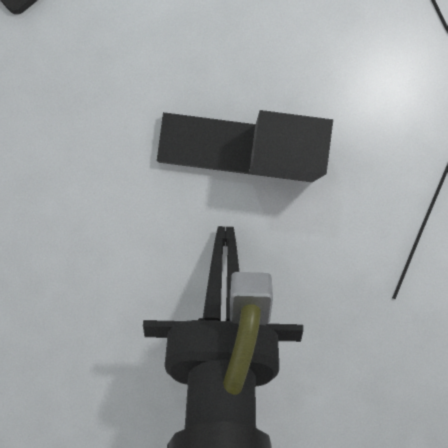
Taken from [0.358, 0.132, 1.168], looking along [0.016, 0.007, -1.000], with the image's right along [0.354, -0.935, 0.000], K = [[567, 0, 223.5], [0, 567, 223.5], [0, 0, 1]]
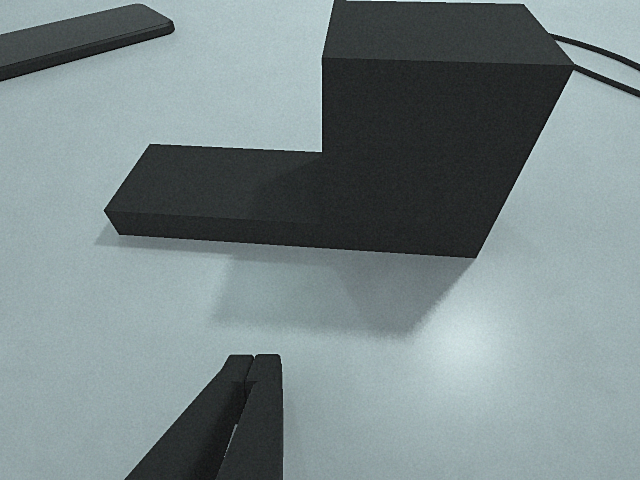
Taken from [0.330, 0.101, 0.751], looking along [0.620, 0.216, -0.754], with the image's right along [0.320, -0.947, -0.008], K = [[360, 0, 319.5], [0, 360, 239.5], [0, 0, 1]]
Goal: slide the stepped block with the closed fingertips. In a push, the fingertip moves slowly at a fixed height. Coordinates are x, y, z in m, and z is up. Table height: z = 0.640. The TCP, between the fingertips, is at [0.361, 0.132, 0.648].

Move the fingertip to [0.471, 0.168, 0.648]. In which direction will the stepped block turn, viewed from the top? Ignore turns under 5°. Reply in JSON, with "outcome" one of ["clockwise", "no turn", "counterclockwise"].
{"outcome": "clockwise"}
